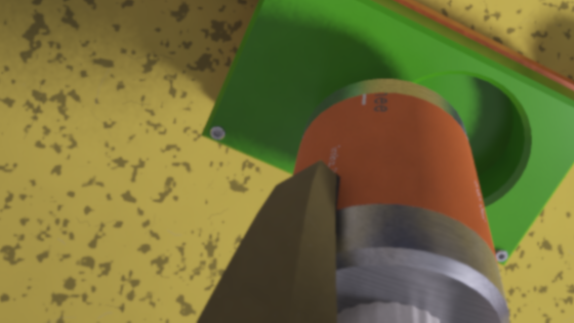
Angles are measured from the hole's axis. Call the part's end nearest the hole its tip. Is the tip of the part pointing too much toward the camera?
Yes
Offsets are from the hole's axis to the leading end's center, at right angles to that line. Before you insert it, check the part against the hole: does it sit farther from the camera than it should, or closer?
Closer
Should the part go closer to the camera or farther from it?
Farther
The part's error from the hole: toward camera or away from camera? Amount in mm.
Toward camera, 12.2 mm.
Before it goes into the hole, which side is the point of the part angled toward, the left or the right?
It's angled toward the right.
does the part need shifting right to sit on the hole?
yes
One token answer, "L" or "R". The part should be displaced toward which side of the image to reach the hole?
R
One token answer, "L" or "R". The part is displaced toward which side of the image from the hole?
L
